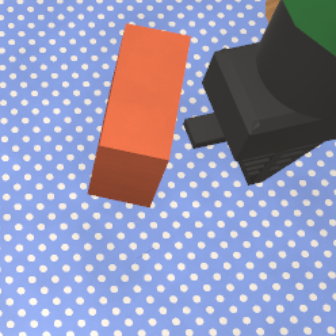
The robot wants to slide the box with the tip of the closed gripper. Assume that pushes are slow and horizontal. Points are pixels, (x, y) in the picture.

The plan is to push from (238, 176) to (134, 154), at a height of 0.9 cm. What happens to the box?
It slides, and turns clockwise by about 45° (seen from above).

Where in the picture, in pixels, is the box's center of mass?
(138, 116)
